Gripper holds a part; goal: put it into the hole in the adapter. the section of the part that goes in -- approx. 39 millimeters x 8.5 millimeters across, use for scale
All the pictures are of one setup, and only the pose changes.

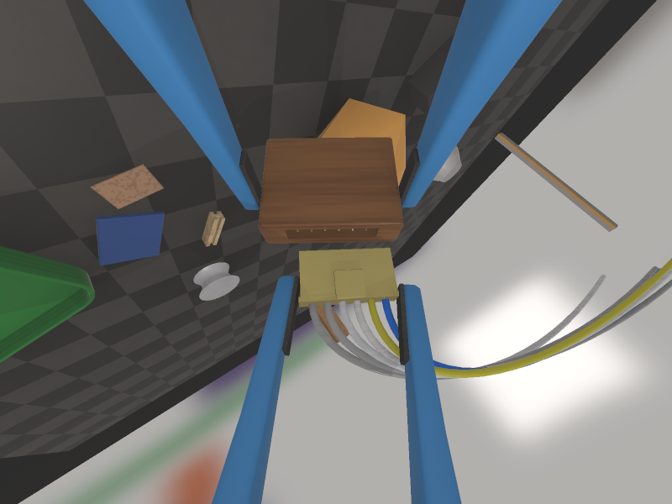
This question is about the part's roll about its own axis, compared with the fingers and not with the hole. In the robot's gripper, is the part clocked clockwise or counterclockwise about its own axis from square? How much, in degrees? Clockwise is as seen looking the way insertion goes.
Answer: 6° clockwise
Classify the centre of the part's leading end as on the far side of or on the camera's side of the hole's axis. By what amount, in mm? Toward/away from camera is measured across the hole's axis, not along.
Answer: 4 mm to the far side
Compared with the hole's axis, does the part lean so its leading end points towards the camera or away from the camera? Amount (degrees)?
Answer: 1° away

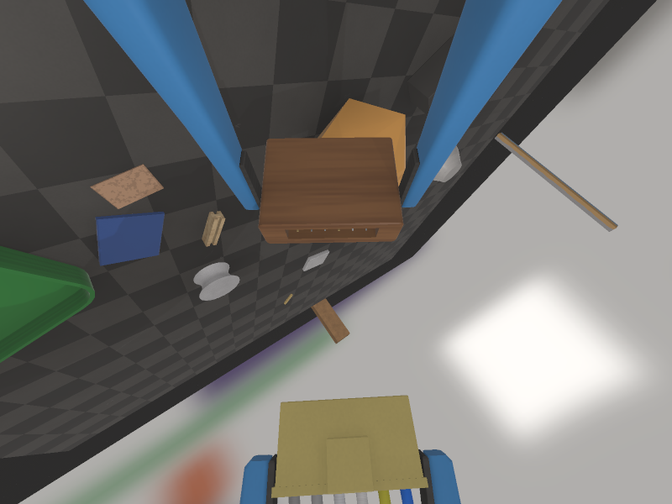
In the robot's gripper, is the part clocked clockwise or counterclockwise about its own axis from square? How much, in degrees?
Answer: 0°
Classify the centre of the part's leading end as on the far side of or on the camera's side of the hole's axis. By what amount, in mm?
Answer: 8 mm to the camera's side
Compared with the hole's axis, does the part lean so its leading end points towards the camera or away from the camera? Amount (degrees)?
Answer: 14° away

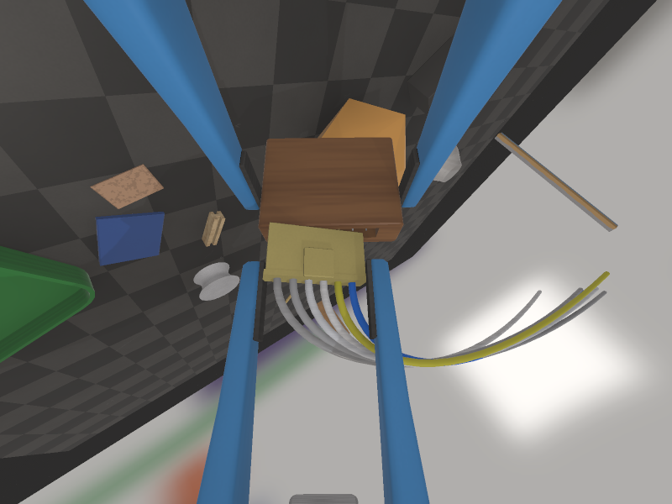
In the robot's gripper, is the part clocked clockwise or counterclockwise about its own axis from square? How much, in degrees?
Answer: 16° clockwise
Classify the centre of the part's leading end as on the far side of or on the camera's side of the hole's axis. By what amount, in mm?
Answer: 3 mm to the camera's side
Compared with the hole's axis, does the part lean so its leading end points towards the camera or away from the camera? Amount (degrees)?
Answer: 0°

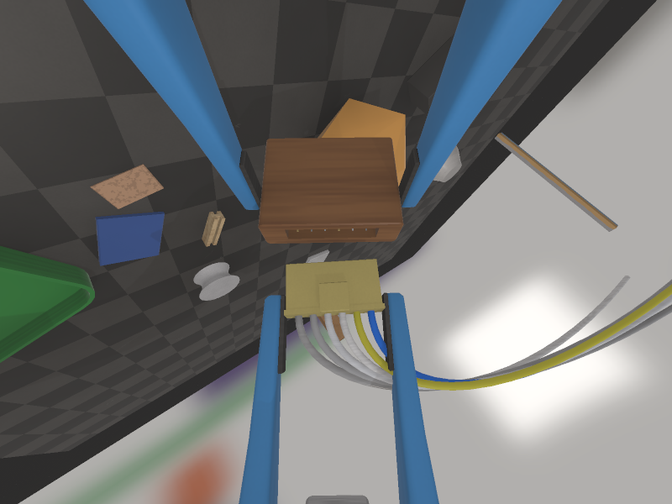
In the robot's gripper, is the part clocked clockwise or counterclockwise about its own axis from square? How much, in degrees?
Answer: 1° clockwise
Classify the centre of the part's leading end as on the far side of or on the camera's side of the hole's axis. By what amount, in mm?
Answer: 7 mm to the far side
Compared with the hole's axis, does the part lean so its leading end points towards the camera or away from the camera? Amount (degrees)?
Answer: 0°

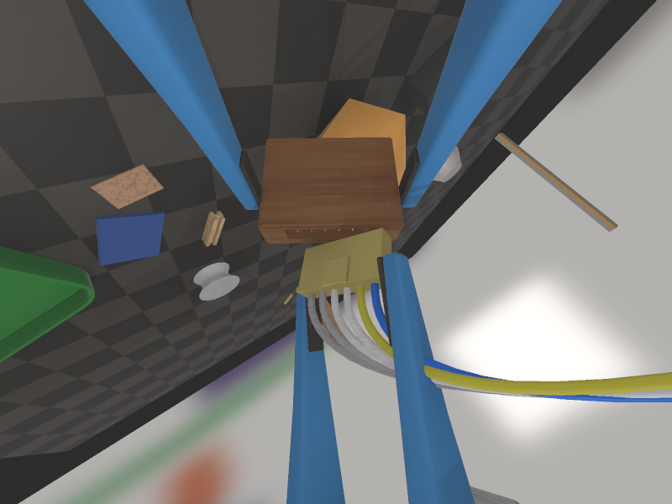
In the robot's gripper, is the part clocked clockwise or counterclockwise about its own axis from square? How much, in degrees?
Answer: 12° clockwise
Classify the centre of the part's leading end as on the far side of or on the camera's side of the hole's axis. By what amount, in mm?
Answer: 2 mm to the far side
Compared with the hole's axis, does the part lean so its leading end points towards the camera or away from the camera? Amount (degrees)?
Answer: 8° away

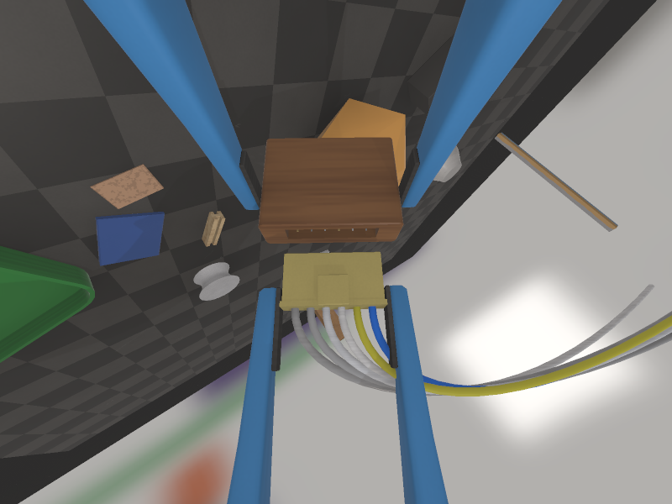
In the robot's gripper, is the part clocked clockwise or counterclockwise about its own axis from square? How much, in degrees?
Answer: 0°
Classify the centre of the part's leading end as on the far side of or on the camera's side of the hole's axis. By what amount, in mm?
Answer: 0 mm
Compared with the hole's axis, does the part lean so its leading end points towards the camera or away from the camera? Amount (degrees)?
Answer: 0°

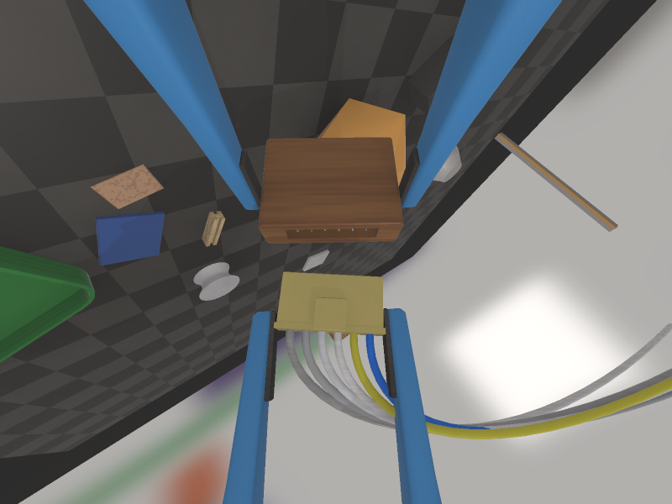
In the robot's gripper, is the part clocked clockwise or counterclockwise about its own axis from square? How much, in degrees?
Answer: 0°
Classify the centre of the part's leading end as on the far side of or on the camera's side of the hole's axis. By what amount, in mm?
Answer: 0 mm
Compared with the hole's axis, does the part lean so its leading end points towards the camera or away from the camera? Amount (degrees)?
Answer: 0°

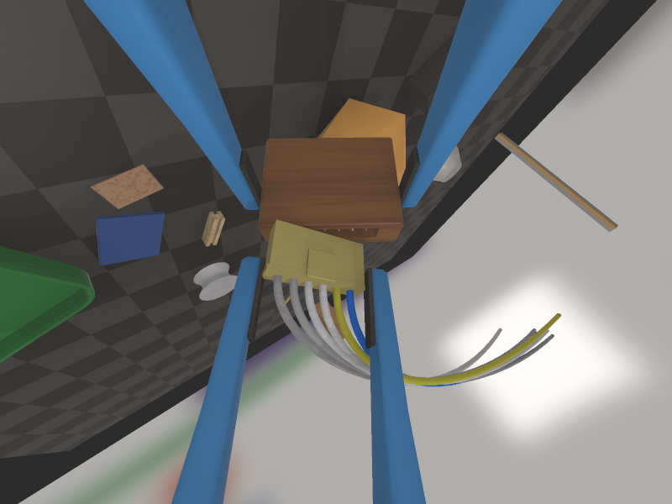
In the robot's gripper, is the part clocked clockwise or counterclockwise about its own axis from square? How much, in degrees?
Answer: 16° clockwise
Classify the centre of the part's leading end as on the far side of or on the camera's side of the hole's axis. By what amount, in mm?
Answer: 2 mm to the camera's side
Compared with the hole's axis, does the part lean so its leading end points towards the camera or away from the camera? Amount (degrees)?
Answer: 7° away
